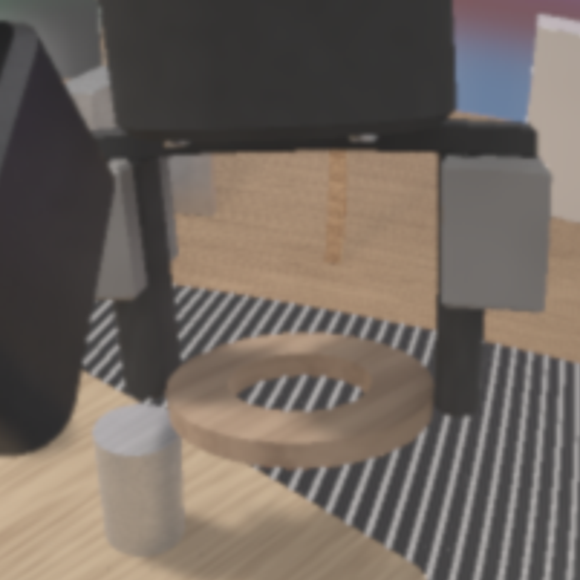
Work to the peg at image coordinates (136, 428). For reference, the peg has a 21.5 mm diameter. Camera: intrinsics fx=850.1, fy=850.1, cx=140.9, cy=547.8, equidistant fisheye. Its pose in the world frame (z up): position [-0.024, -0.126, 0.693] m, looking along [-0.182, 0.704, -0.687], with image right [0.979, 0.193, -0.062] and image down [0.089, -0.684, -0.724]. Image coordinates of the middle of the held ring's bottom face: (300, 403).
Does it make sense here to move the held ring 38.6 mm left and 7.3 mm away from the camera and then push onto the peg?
No. Swing the held ring's rear end 3.8° right and 8.8° toward the camera, pivoting on its leading end. Then make that move, and push it straight on.

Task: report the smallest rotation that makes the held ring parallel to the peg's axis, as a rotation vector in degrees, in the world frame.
[8, 5, 0]

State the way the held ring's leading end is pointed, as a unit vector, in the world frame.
[0.09, -0.14, -0.99]

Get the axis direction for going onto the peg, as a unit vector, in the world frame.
[0.00, 0.00, -1.00]

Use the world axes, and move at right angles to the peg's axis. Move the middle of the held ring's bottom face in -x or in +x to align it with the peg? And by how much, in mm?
-x, 39.2 mm
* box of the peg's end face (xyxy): [92, 404, 180, 455]
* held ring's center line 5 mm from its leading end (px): (299, 383)
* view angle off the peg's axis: 54.7°
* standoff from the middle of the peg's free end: 12.0 mm
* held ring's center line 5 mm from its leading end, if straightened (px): (301, 385)
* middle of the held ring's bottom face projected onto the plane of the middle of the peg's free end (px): (297, 446)
